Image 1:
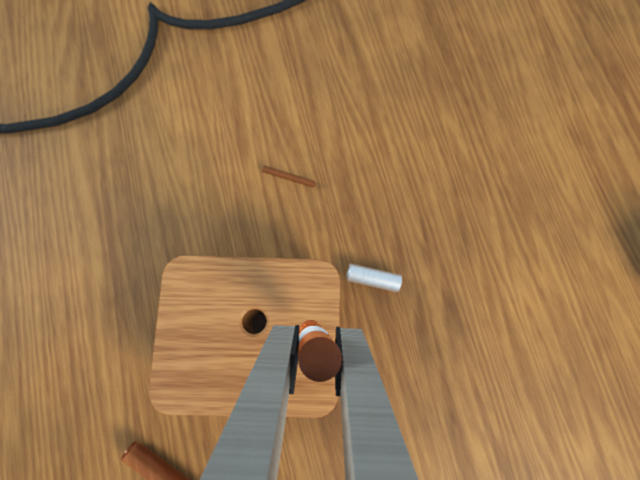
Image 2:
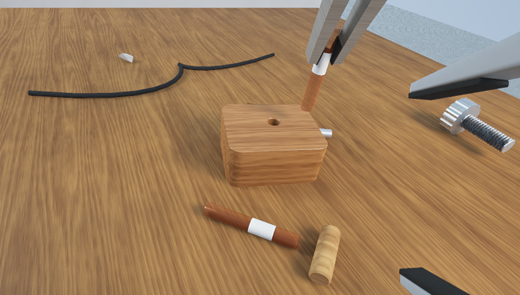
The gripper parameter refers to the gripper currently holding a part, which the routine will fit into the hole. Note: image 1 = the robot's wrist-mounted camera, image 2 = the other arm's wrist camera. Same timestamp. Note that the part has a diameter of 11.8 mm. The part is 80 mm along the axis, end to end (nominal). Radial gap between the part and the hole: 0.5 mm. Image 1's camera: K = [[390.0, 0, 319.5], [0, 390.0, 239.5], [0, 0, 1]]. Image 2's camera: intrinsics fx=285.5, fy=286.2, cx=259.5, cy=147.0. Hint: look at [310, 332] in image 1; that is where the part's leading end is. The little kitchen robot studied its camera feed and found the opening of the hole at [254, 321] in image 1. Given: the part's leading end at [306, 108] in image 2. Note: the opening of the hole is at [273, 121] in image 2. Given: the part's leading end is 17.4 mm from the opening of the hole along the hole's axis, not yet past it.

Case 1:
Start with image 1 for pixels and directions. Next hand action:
Swing the part's back end 5° up in the image, pivoting on its leading end. Shift the part 29 mm left and 5 mm up in the image. Then slide it straight in.
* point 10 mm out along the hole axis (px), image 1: [251, 321]
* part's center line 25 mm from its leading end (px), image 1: [312, 338]
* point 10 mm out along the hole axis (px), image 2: [275, 112]
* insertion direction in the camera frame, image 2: [-0.12, 0.78, 0.62]
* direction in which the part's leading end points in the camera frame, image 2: [-0.16, 0.73, 0.67]
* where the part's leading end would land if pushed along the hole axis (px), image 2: [302, 123]
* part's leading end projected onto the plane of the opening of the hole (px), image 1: [310, 332]
